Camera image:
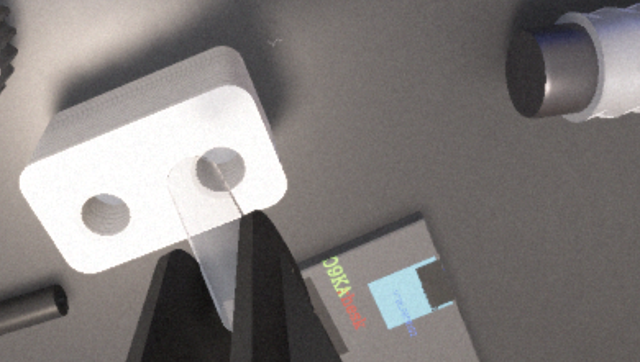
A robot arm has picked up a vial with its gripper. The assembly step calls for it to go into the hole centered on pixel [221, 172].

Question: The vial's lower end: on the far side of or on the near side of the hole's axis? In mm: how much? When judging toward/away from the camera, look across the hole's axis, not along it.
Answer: near side, 10.7 mm
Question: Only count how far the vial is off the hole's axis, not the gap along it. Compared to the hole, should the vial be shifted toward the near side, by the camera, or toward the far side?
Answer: Toward the far side, 10.7 mm.
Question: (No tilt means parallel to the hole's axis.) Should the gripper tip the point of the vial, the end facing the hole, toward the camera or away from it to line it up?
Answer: Away from it
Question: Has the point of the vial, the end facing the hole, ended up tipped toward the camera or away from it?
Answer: Toward the camera
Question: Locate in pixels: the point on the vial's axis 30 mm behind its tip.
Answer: (228, 253)
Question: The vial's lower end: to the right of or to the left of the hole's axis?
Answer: left
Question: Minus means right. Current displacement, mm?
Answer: 7.4 mm
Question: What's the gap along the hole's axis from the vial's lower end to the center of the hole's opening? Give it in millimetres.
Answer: 24.4 mm
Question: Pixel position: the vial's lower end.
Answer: (192, 178)
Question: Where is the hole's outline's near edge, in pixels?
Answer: (220, 148)
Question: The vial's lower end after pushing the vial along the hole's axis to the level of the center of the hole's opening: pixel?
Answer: (192, 138)
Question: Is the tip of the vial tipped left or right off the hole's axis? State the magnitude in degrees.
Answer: left, 13°
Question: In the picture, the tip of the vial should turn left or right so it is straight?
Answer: right
